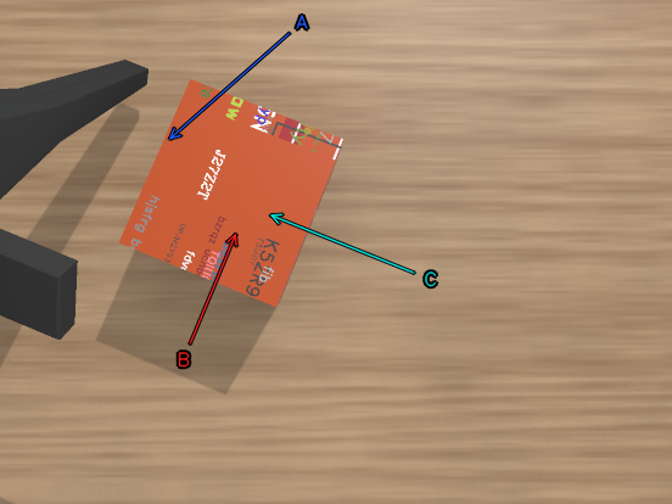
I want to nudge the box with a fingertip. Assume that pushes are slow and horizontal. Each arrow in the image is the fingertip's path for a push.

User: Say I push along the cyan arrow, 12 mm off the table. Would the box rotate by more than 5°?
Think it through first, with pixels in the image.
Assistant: The push goes from (413, 272) to (271, 215).
In the image, it goes mostly left.
The center of mass is at (240, 202). Projected to the push's height, it's at (243, 206).
The push's line passes through the center of mass.
Pushing left, through the center of mass, slides it with almost no turn.
Answer: No
